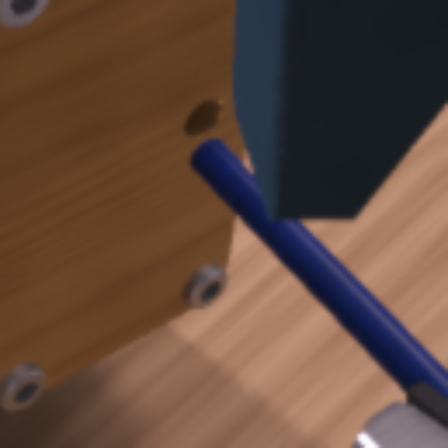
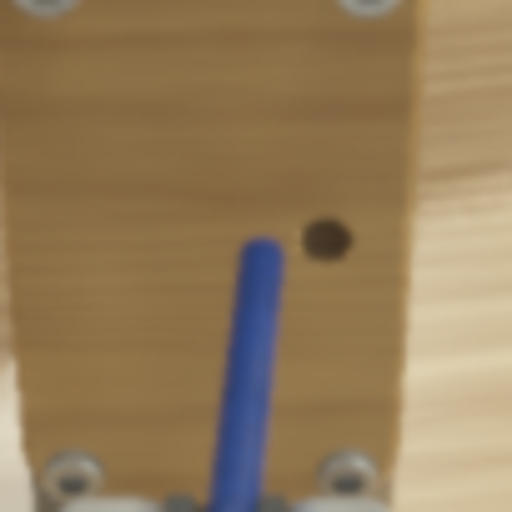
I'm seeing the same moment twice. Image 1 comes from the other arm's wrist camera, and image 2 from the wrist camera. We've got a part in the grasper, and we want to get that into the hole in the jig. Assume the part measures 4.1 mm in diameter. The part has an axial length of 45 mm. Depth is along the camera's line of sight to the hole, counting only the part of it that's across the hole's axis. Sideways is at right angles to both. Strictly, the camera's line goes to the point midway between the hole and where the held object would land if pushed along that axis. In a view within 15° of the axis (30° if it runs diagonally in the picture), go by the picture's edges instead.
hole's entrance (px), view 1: (203, 119)
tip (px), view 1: (206, 154)
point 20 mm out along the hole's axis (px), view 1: (328, 225)
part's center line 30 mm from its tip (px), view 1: (396, 351)
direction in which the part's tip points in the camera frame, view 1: [-0.49, -0.60, 0.63]
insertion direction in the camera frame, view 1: [-0.56, -0.57, 0.60]
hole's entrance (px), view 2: (326, 241)
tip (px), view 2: (262, 255)
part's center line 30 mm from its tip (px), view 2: (236, 482)
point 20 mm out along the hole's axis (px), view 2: (336, 375)
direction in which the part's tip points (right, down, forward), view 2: [0.08, -0.53, 0.85]
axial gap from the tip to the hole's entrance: 0.76 cm
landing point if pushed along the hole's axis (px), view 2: (260, 209)
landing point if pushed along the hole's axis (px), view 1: (161, 114)

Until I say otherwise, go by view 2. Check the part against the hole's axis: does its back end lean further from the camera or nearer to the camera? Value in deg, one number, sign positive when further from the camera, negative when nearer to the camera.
0

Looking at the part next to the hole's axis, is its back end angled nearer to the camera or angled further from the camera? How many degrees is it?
0°

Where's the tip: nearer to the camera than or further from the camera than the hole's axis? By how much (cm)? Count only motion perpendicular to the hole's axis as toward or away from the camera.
nearer, 0.41 cm

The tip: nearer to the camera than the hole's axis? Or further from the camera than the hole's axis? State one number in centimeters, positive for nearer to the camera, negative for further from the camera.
+0.41

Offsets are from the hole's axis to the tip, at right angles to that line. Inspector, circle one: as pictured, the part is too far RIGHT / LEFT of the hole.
Left

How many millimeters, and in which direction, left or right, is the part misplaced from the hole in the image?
6.0 mm, left

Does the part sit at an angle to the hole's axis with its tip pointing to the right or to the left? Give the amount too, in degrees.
right, 5°
